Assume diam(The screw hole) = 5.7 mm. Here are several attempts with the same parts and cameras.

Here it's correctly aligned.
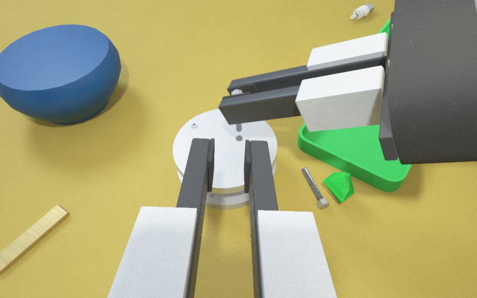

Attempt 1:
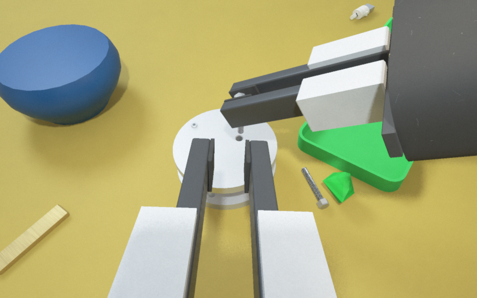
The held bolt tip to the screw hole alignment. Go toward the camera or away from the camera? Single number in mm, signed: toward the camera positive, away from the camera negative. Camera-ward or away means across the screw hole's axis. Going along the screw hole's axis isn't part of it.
-2.6
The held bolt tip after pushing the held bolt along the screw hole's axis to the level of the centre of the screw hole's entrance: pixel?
(241, 140)
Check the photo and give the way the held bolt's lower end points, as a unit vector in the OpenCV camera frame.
[0.01, 0.61, 0.79]

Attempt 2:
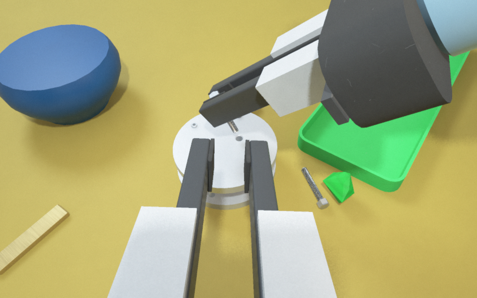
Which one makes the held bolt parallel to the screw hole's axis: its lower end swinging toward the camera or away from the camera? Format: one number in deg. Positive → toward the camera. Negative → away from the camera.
-8
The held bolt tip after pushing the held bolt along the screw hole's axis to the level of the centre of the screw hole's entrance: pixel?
(236, 138)
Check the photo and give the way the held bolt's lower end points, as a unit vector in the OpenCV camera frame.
[0.41, 0.67, 0.62]
